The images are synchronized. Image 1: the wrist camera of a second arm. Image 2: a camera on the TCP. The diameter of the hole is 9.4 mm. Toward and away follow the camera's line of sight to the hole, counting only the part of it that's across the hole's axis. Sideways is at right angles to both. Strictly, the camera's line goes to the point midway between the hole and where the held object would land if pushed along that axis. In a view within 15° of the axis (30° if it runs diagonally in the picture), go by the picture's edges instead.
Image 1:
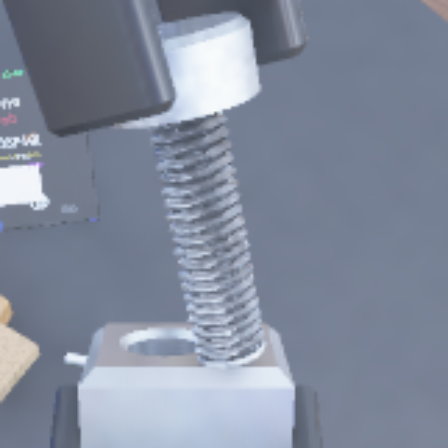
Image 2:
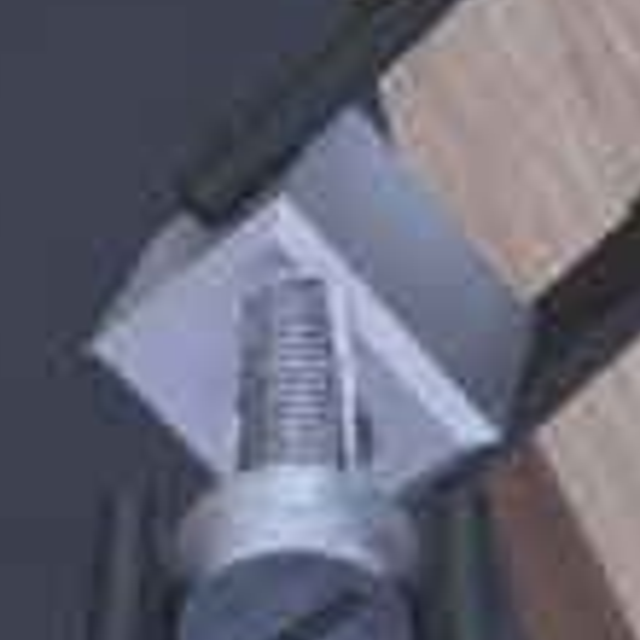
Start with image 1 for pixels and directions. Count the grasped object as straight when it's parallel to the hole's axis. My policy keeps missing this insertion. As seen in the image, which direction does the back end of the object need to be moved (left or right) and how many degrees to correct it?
Right, 12 degrees

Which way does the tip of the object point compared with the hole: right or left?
Right

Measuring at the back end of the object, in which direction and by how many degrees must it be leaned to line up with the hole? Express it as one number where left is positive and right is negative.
-12°

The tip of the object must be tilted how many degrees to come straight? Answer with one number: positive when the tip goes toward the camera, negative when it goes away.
+6°

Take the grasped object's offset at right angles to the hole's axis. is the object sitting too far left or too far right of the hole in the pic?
too far right

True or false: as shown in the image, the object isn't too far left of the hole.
True

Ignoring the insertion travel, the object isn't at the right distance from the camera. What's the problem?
It's too close to the camera.
